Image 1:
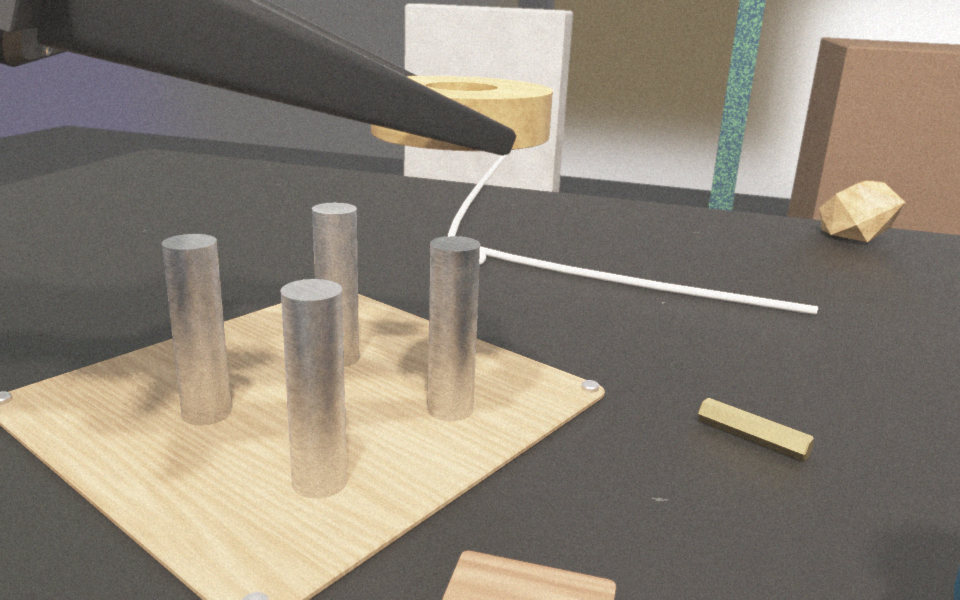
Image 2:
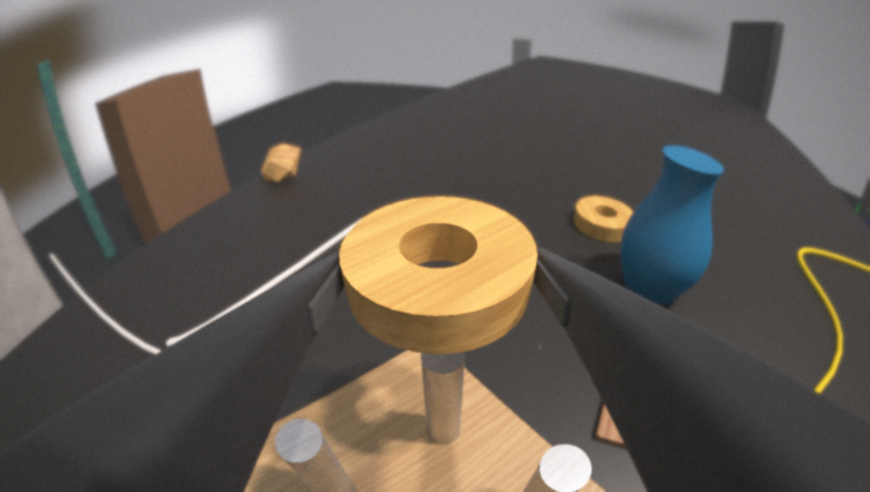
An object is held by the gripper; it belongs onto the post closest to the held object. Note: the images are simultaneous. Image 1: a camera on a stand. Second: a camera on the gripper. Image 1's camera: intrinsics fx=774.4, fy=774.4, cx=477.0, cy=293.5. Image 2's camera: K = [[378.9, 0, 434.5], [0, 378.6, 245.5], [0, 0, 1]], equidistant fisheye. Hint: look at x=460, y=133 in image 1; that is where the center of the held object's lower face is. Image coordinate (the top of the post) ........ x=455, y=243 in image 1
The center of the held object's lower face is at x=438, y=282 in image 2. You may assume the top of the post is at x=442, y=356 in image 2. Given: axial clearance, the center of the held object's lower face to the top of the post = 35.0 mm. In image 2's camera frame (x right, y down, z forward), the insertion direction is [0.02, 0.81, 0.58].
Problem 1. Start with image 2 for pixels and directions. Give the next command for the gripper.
It's lined up and straight, so push it straight on.
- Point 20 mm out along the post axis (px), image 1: x=457, y=182
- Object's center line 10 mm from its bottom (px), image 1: x=461, y=100
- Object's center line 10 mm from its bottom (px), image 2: x=438, y=256
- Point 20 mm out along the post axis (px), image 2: x=442, y=318
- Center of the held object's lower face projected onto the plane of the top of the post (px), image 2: x=440, y=354
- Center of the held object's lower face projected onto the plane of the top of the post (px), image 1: x=457, y=242
